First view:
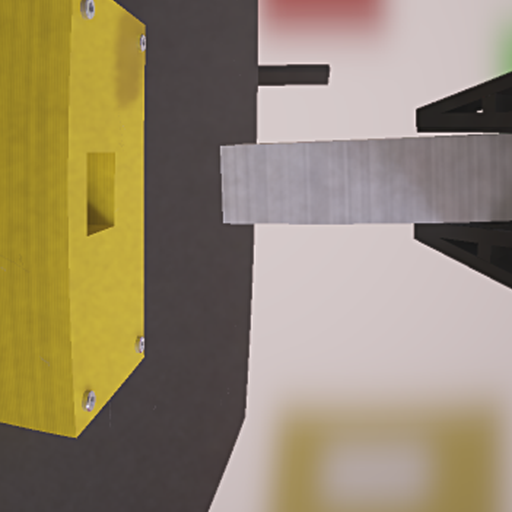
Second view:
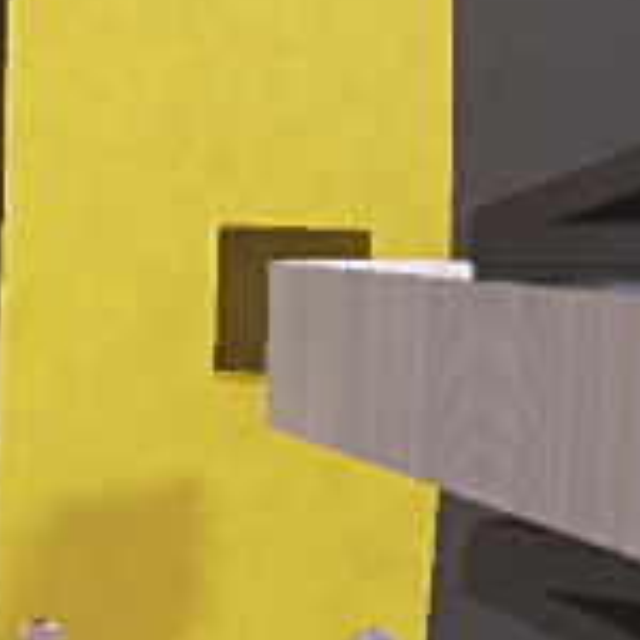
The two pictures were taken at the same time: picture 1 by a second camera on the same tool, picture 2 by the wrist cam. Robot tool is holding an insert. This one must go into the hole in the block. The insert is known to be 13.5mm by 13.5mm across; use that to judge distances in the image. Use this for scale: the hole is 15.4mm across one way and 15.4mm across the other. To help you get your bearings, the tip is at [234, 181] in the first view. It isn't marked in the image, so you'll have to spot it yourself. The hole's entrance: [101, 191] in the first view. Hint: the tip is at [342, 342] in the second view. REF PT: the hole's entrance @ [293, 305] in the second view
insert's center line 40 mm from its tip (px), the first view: [457, 175]
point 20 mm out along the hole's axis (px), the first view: [203, 194]
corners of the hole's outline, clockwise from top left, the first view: [86, 152], [115, 152], [114, 225], [86, 236]
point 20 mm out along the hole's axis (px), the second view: [337, 310]
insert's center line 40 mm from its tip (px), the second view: [620, 397]
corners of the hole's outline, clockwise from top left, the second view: [218, 223], [371, 229], [365, 386], [212, 382]
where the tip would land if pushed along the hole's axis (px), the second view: [284, 331]
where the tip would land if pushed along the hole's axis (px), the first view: [103, 178]

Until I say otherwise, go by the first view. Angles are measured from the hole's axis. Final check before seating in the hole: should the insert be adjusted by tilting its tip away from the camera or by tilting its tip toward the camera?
It should be adjusted by tilting its tip 13° toward the camera.

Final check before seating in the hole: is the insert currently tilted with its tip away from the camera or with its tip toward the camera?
It is tilted with its tip 13° away from the camera.

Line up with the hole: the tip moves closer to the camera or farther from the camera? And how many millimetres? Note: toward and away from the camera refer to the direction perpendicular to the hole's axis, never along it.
closer, 0.6 mm

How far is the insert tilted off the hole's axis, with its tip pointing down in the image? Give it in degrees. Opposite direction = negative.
1

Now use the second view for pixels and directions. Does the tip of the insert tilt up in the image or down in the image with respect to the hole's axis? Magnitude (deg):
up, 3 degrees

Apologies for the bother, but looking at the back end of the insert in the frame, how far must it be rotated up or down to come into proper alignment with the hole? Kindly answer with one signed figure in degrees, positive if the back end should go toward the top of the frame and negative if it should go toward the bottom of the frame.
+3°
